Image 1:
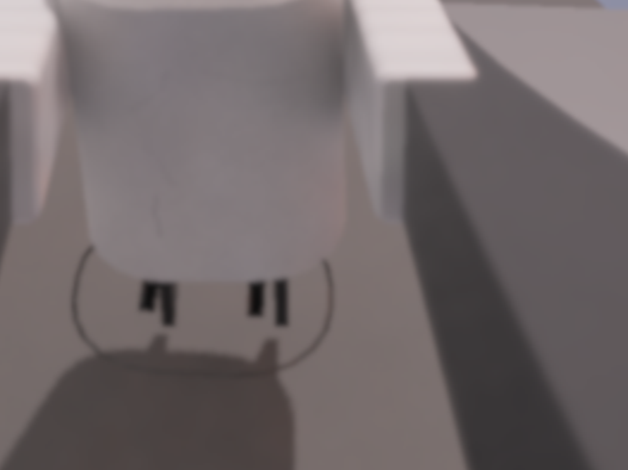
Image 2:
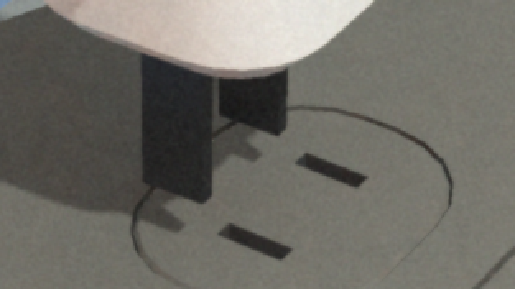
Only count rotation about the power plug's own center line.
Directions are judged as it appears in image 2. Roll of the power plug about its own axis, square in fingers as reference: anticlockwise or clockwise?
clockwise

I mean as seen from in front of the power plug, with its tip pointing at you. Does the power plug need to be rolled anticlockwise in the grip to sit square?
no

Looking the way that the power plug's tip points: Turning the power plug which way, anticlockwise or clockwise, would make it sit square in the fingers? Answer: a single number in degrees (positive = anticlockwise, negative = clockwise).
2

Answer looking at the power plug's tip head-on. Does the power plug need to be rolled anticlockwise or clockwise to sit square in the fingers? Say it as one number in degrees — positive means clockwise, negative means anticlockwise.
2
